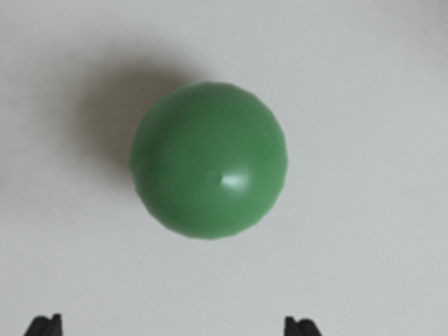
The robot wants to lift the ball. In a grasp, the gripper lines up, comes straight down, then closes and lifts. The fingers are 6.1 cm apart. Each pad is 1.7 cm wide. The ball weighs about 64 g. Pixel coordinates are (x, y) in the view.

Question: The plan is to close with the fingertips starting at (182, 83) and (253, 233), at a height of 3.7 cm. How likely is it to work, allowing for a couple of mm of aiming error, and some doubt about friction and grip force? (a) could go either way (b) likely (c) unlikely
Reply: b
